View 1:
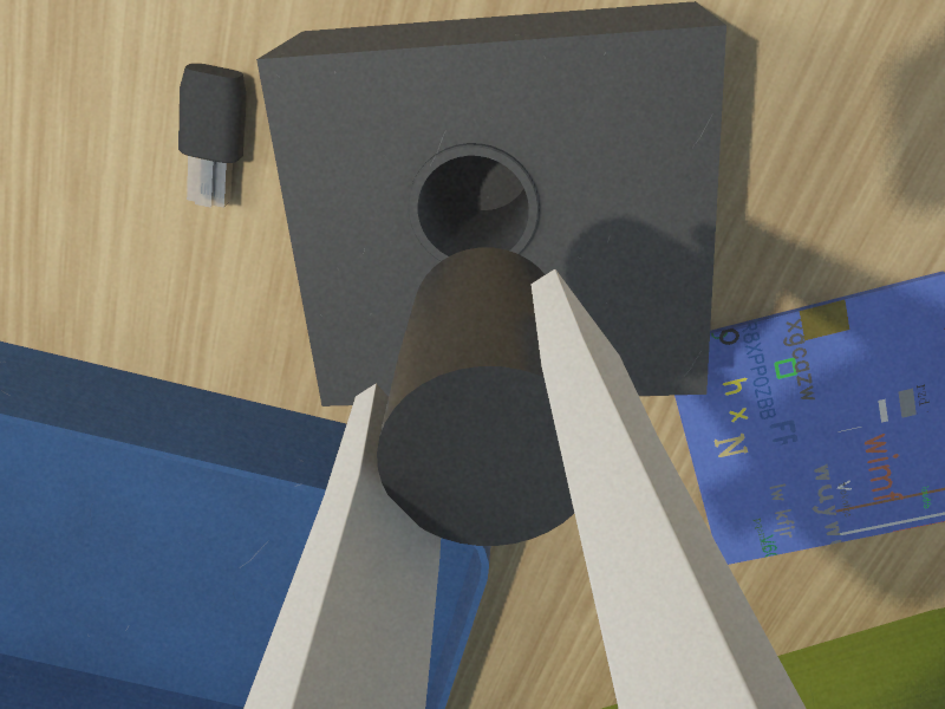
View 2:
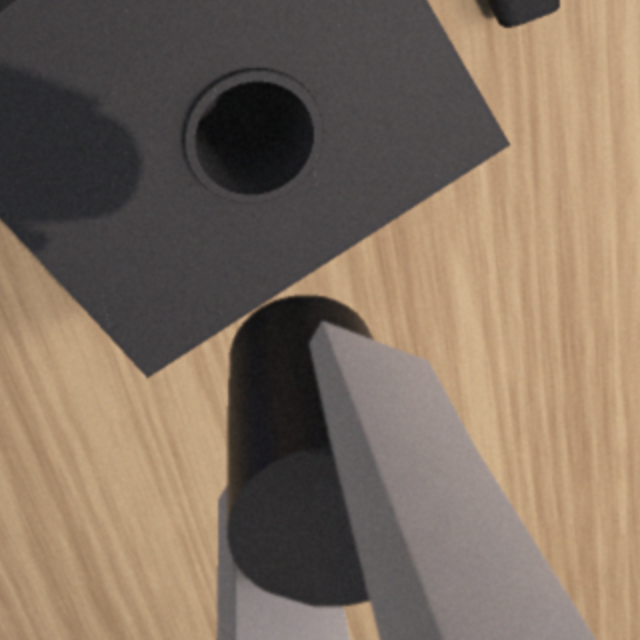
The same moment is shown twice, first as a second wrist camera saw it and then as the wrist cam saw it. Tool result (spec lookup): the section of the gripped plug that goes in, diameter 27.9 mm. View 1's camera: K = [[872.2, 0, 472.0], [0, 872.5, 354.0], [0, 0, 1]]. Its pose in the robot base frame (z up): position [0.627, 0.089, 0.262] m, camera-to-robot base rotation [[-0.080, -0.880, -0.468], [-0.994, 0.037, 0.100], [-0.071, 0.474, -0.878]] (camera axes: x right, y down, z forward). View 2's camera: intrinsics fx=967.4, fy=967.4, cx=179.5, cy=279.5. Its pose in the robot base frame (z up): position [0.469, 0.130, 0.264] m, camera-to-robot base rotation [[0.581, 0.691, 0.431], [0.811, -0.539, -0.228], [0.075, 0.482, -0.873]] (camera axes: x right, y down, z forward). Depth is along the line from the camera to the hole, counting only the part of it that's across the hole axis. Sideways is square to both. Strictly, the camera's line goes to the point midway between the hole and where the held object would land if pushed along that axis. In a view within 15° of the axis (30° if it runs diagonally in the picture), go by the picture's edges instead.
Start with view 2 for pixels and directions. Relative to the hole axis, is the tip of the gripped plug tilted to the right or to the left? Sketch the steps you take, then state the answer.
Tip at (301, 357)
30 mm back along its center line: (324, 471)
If it were straight, that would be at (339, 470)
The difference has a component of 14.9 px to the left
At about 6.86 px/mm, that's 14.9 / 6.86 = 2.2 mm
Its rear end leans asin(2.2 / 30) = 4° that way, so its tip points to the right
Answer: Right
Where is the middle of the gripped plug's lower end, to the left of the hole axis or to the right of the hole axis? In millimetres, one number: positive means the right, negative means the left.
-6.1
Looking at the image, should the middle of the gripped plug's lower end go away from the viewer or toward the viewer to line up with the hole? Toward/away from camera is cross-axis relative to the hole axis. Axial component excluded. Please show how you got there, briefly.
View 2: tip at (301, 357), hole at (254, 139)
View 1: tip at (485, 314), hole at (473, 210)
Let g be the gap along the axis, d the offset away from view 2's camera, and s the offset to the right in view 2
s ≈ -6.1 mm
In view 2 it looks 37.7 mm out along the axis: 0.38 g + 0.92 d + 0.03 s = 37.7
In view 1 it looks 16.9 mm out along the axis: 0.33 g - 0.94 d + 0.02 s = 16.9
Solving: g = 77.6 mm, d = 9.1 mm
Answer: Toward
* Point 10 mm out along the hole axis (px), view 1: (470, 224)
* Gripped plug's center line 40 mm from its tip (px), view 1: (488, 452)
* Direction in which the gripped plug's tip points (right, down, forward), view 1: [0.00, -0.50, 0.86]
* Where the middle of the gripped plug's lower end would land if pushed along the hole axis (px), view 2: (243, 181)
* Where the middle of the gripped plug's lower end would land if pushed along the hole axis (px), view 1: (503, 181)
